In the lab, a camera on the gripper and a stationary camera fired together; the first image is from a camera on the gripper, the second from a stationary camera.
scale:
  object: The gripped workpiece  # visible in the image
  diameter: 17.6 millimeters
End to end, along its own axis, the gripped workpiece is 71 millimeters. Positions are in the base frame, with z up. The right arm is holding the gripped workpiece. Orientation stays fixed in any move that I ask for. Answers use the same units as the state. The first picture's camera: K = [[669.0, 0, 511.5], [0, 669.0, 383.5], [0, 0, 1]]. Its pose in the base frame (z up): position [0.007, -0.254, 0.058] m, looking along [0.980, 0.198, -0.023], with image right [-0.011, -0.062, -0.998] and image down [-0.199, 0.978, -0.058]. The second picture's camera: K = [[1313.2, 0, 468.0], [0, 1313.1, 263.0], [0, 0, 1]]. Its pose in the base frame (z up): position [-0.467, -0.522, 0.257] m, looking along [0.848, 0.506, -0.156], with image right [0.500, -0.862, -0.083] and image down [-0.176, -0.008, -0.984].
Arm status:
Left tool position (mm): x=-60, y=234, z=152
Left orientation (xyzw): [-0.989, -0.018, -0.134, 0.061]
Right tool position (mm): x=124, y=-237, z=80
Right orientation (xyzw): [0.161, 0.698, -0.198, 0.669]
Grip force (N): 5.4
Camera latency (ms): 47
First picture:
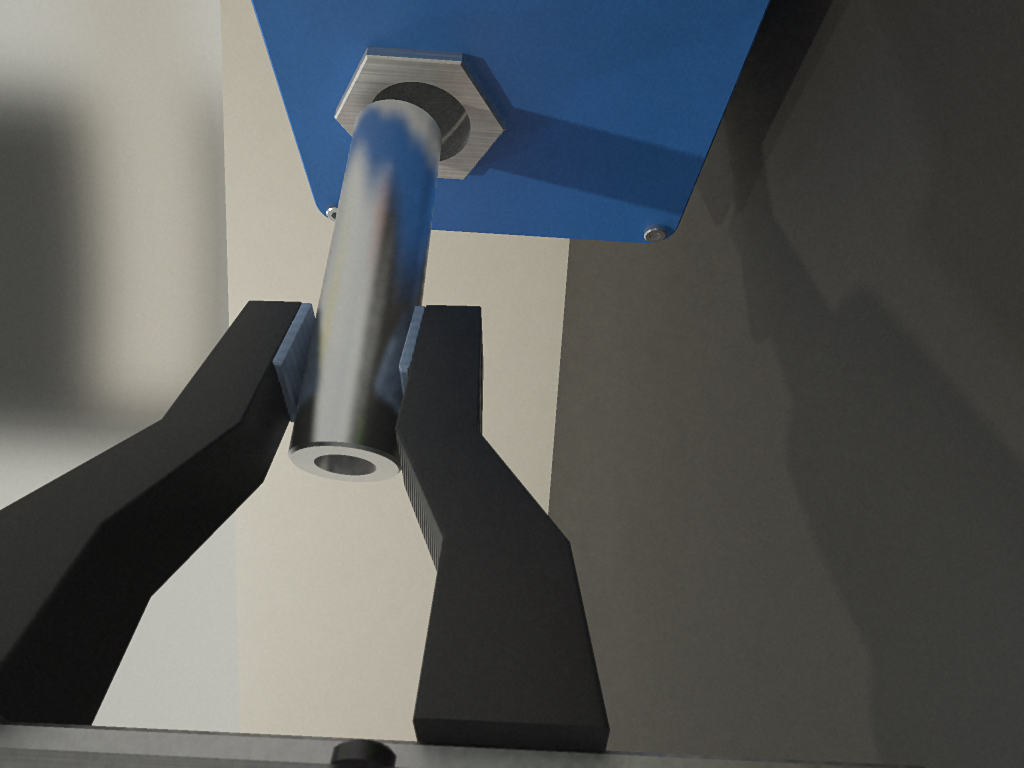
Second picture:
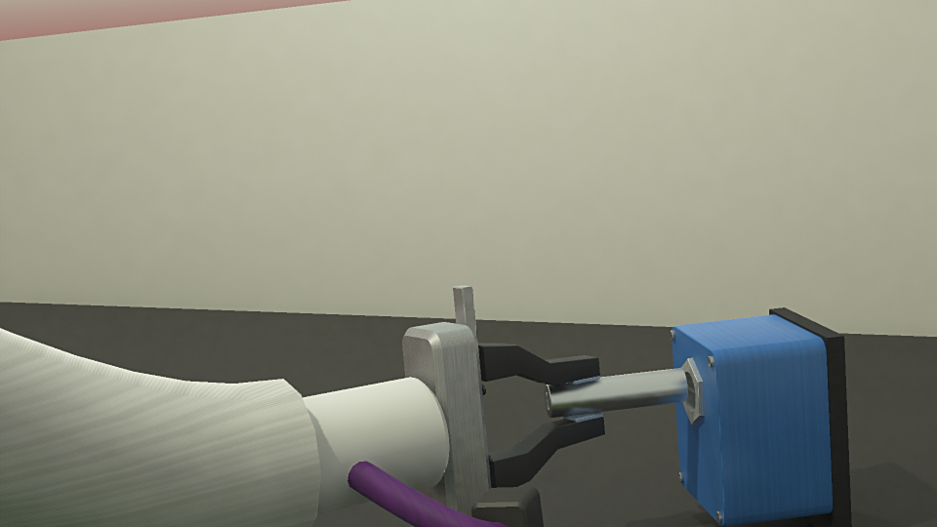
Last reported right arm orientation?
[0.161, 0.698, -0.198, 0.669]
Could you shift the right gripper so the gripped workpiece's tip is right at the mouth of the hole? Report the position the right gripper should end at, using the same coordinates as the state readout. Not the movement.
x=126, y=-240, z=76
